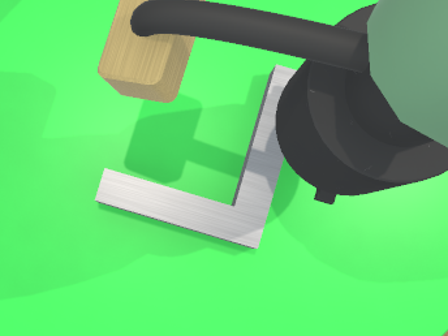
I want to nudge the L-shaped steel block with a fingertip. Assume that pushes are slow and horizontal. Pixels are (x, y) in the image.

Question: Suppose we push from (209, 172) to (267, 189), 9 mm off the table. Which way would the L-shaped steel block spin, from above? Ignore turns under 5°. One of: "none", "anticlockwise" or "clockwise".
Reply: none
